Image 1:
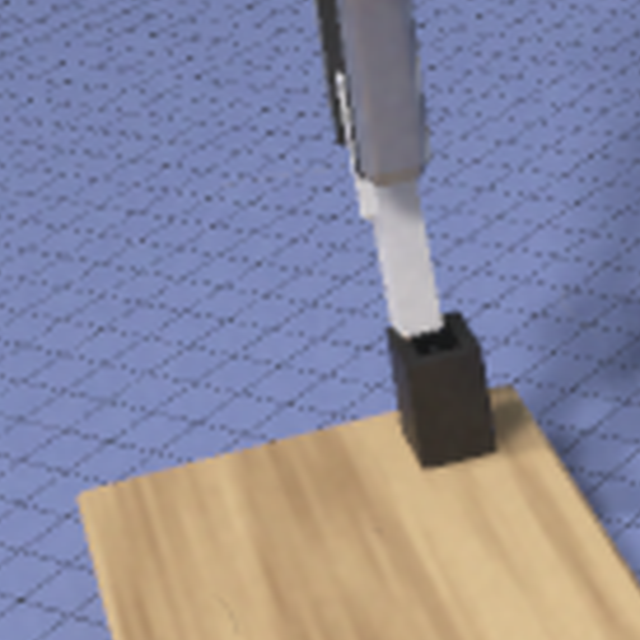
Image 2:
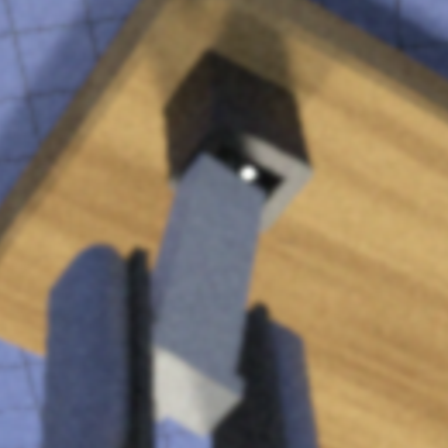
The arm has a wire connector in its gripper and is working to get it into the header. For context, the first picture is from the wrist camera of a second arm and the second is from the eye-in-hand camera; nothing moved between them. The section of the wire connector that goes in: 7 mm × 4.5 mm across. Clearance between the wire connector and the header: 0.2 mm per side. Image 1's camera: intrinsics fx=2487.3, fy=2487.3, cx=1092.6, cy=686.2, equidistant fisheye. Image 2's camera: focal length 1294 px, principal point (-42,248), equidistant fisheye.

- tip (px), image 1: (417,329)
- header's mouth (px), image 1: (433,338)
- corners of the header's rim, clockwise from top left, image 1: (404,330), (446,320), (462,346), (419,357)
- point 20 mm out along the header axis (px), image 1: (409,170)
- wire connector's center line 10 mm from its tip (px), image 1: (401,241)
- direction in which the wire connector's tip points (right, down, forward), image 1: [0.11, 0.92, 0.39]
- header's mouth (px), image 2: (241,179)
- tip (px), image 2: (221,188)
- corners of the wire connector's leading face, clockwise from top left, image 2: (203,151), (266,192), (238,224), (177,185)
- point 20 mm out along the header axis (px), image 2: (261,329)
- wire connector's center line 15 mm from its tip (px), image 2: (200,280)
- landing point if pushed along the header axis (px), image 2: (220,182)
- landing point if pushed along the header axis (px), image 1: (418,336)
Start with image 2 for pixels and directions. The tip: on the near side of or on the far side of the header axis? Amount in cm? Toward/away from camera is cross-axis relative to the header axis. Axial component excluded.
0.0 cm
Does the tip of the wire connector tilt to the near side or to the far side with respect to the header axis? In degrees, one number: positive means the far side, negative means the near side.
9
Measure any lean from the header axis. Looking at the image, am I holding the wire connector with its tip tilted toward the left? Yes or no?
No
